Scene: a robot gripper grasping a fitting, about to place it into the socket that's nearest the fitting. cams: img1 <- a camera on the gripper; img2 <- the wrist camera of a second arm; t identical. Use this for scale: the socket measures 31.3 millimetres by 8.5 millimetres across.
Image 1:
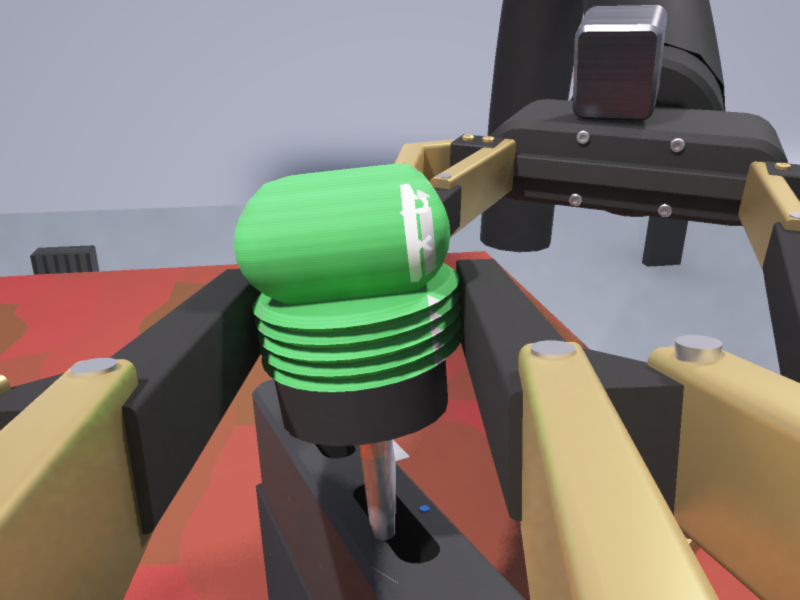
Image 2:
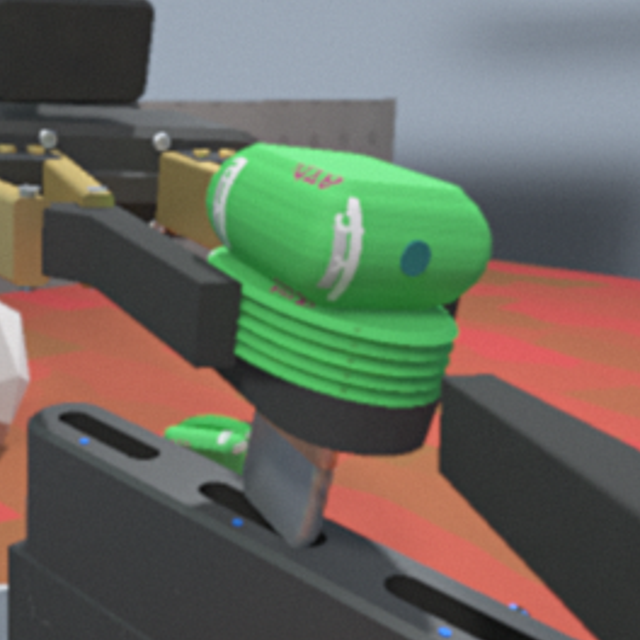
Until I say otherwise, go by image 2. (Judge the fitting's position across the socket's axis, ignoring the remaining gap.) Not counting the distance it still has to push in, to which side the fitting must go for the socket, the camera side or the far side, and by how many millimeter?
To the far side, 2.2 mm.

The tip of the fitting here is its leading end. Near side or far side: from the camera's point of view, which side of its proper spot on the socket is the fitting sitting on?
Near side

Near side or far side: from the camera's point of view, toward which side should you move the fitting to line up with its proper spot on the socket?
Far side

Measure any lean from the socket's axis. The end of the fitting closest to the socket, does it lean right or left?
It leans left.

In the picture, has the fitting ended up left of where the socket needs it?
No

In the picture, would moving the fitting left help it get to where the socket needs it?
Yes

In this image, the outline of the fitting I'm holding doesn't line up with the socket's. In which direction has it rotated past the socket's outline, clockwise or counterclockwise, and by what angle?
Clockwise, 24°.

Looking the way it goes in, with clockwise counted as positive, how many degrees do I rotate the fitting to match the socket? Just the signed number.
-24
